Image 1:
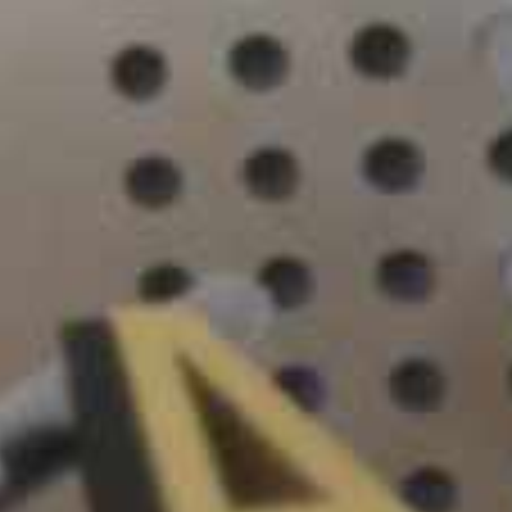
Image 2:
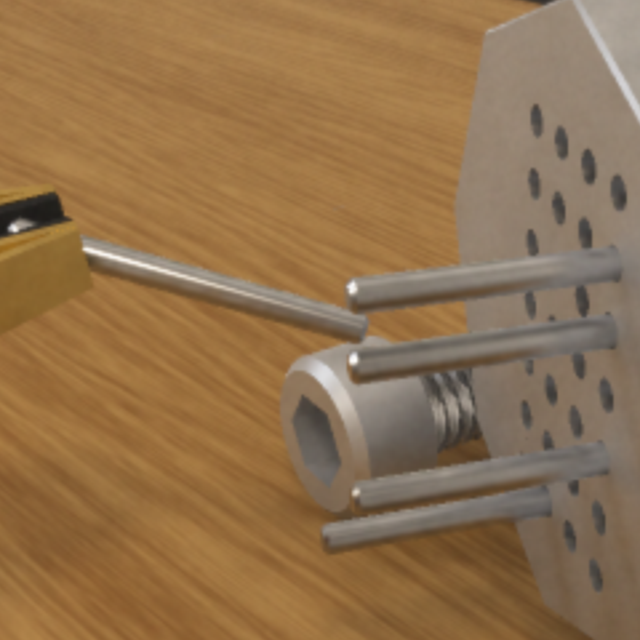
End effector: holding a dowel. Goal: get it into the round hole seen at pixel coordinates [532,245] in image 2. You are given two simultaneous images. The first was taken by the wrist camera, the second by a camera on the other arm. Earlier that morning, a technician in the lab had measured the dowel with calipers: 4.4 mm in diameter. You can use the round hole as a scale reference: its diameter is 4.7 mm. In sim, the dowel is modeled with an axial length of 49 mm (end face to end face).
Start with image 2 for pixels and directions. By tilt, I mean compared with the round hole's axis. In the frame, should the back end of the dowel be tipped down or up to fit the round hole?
down

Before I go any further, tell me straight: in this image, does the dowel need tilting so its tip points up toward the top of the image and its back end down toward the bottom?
Yes

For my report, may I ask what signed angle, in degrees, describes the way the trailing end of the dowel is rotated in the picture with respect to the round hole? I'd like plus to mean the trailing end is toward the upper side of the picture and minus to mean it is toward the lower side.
+23°

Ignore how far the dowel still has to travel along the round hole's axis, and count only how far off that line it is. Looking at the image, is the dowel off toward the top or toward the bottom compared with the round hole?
It's off toward the bottom of the image.

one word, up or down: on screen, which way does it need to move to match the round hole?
up

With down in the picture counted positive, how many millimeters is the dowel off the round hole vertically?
9.0 mm

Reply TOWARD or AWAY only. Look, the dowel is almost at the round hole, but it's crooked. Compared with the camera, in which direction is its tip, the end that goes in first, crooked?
TOWARD

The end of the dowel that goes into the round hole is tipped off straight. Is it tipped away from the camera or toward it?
toward

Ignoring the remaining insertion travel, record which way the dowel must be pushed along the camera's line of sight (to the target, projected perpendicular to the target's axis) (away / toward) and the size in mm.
Away, 1.0 mm
